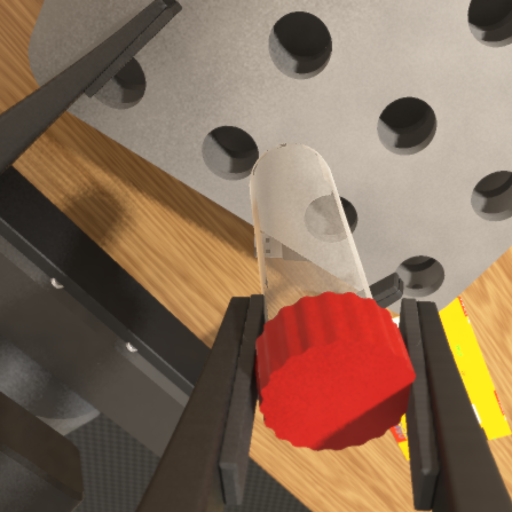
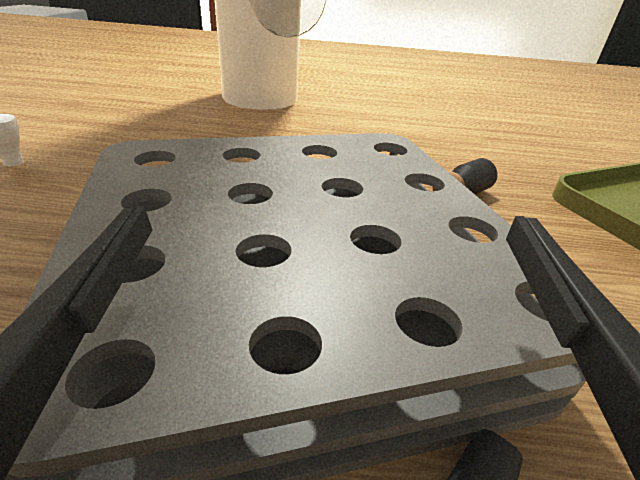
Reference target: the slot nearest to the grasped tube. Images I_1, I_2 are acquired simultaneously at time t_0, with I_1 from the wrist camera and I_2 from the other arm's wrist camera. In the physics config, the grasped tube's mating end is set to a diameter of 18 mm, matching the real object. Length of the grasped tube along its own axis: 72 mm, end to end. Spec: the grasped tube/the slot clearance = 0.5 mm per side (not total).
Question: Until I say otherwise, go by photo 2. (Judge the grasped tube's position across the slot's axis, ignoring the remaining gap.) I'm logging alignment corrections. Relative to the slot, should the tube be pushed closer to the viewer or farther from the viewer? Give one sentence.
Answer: It should be pushed farther from the viewer.

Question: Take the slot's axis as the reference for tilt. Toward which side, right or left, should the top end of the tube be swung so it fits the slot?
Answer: left

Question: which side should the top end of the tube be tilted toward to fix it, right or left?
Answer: left

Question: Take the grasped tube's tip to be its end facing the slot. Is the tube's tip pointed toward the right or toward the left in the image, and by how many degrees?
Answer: Toward the left, 8°

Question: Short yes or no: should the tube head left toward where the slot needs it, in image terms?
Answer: Yes

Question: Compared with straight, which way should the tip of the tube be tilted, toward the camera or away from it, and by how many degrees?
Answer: Away from the camera, 6°

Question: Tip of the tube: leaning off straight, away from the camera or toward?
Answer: Toward

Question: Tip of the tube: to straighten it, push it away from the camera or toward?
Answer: Away
